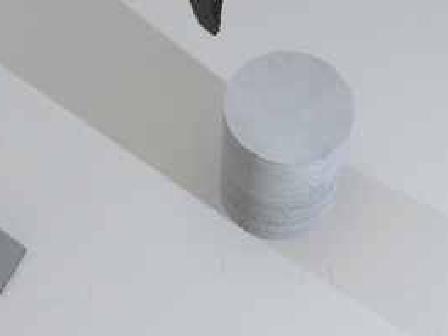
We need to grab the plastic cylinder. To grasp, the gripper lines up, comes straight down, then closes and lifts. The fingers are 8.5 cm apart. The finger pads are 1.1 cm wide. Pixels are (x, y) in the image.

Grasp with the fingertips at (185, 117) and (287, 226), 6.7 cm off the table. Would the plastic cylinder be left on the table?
Yes.
